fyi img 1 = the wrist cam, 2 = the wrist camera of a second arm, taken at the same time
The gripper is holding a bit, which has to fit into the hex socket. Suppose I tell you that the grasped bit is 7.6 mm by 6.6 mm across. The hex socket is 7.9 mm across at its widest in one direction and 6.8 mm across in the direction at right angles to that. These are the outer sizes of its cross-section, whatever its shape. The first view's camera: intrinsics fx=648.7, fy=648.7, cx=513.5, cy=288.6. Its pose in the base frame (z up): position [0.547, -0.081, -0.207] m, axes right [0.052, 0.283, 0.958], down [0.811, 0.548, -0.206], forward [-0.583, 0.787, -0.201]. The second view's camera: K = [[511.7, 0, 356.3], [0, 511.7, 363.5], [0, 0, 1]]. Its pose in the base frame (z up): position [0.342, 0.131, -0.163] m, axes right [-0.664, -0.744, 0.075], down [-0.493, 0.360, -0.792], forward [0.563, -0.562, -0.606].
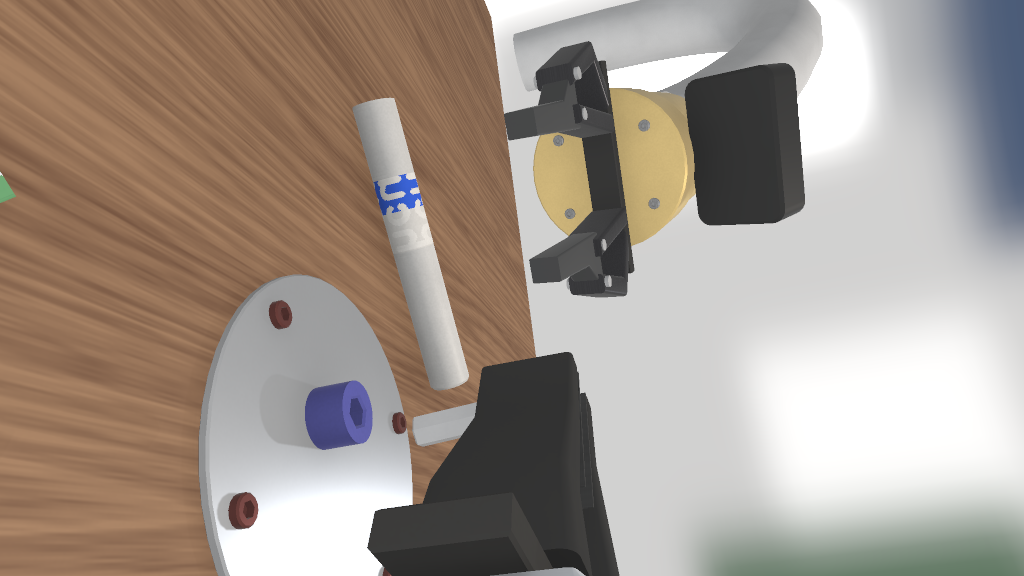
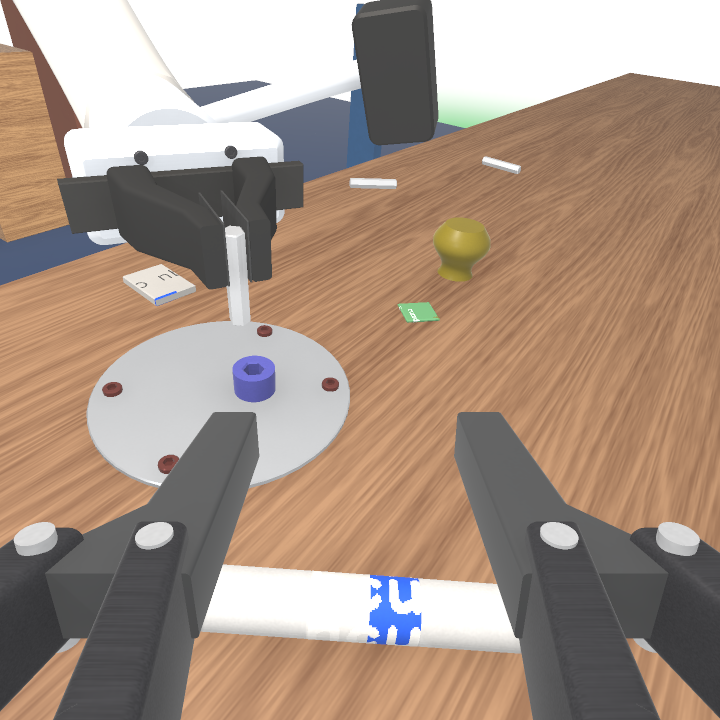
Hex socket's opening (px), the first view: (358, 411)
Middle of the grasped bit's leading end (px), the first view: (416, 432)
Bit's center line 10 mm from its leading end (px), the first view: (457, 422)
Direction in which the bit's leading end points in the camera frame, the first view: [-0.96, 0.25, 0.10]
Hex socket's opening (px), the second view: (253, 368)
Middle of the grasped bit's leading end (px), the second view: (240, 320)
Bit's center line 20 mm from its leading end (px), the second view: (236, 274)
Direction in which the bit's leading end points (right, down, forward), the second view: [-0.09, 0.72, 0.69]
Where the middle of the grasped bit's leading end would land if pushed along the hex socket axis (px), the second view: (243, 356)
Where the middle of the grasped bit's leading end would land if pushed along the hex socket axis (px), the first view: (353, 443)
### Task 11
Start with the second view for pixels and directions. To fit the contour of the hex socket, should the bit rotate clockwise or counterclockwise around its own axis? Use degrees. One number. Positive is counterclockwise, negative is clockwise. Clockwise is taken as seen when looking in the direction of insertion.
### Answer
14
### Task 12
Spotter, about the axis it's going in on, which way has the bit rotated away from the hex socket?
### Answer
Clockwise
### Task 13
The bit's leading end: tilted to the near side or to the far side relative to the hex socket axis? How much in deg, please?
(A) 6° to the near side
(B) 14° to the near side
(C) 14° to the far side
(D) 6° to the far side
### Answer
D
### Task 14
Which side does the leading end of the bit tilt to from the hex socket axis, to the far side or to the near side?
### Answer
Far side
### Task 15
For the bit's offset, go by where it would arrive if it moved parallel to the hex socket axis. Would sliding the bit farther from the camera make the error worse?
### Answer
Yes
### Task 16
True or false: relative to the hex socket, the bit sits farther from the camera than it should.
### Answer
True
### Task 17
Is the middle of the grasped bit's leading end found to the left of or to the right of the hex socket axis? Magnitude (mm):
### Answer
3.7 mm left
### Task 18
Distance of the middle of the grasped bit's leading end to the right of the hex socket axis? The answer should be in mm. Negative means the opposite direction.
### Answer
-3.7
